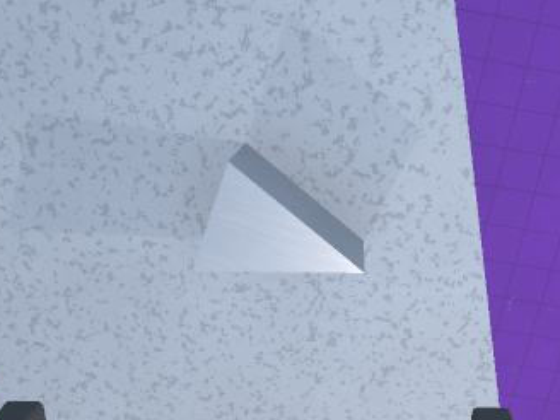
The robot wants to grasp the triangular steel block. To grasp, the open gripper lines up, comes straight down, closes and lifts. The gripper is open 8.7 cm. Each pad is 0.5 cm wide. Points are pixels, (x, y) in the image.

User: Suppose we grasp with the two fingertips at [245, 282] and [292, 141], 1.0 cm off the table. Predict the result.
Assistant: It's held firmly, and lifts cleanly.
